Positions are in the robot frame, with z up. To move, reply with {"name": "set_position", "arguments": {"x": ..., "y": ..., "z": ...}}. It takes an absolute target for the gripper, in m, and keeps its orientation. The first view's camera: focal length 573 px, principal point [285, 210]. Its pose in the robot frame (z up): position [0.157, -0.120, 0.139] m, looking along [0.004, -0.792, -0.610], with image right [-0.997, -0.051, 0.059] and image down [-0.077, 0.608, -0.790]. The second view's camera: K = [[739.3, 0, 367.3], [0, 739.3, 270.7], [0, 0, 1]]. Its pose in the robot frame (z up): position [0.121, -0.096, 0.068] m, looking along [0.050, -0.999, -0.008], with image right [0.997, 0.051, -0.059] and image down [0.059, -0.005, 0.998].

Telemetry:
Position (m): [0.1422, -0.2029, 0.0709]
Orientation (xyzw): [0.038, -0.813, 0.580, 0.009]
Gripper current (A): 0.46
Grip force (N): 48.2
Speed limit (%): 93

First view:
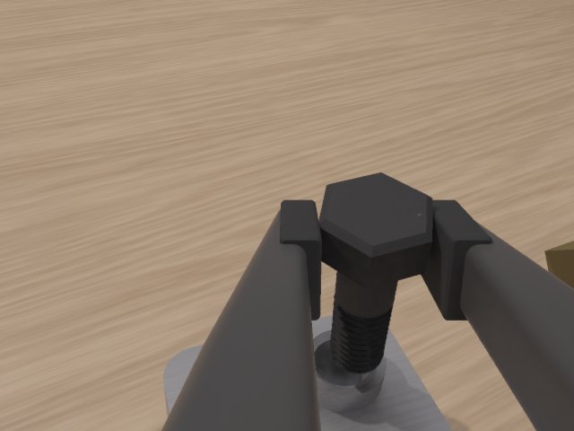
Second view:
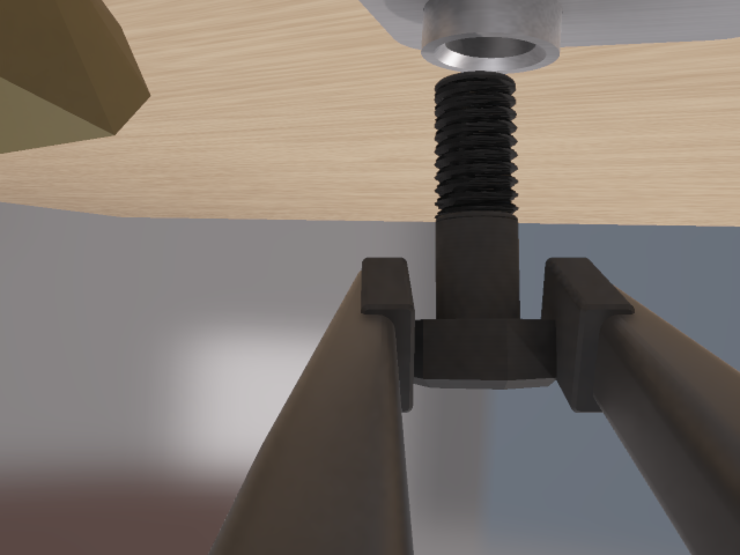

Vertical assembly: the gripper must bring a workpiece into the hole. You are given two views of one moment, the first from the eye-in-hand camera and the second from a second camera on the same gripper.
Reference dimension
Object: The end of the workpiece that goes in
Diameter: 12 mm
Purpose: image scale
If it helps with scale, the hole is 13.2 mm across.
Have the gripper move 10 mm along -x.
{"name": "set_position", "arguments": {"x": 0.1322, "y": -0.2029, "z": 0.0709}}
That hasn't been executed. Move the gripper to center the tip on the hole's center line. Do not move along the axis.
{"name": "set_position", "arguments": {"x": 0.1445, "y": -0.2051, "z": 0.0709}}
